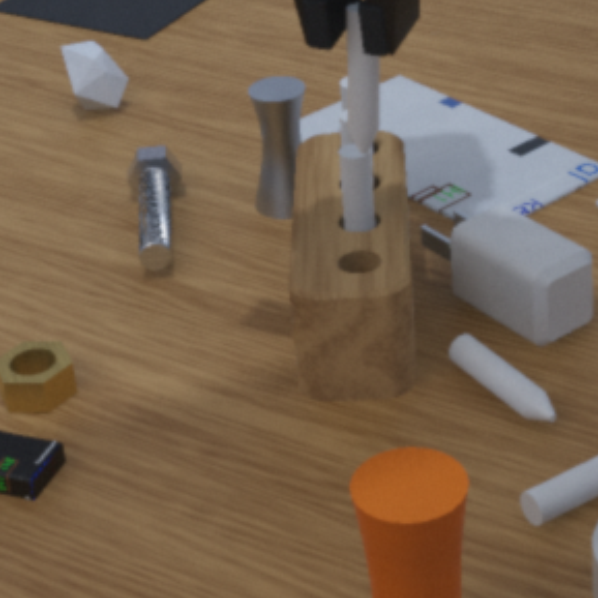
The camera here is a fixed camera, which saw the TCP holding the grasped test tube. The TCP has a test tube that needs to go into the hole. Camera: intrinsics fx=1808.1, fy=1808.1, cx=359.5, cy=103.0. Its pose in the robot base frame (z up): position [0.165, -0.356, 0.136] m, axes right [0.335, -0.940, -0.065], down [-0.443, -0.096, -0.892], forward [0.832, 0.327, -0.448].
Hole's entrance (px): (359,261)
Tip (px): (363,152)
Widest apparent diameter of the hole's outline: 44 px
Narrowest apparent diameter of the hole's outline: 23 px
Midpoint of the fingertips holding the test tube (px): (363,30)
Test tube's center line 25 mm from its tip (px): (363,62)
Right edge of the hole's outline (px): (381,259)
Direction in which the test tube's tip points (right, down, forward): [0.00, 0.94, 0.35]
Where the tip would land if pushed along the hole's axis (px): (370,245)

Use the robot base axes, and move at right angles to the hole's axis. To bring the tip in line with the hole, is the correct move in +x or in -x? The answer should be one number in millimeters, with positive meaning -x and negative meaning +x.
8.4

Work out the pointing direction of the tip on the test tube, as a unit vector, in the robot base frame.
[-0.12, 0.02, -0.99]

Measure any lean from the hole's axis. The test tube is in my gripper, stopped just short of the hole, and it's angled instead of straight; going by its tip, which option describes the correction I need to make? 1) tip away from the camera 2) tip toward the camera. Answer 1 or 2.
1

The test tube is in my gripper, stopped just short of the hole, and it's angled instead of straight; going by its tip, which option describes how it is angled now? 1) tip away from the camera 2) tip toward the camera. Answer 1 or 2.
2

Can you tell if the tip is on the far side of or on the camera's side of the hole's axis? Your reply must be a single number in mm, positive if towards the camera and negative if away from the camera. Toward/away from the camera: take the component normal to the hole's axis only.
-7.8

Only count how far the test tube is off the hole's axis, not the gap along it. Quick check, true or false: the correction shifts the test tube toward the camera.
True

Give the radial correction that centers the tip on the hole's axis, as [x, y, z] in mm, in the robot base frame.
[-8.4, 0.1, 0.0]

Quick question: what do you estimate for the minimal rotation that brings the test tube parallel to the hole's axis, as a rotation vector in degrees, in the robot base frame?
[-1, -7, 0]

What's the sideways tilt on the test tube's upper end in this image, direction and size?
Right, 4°

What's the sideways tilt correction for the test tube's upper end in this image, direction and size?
Left, 4°
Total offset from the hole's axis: 8.4 mm
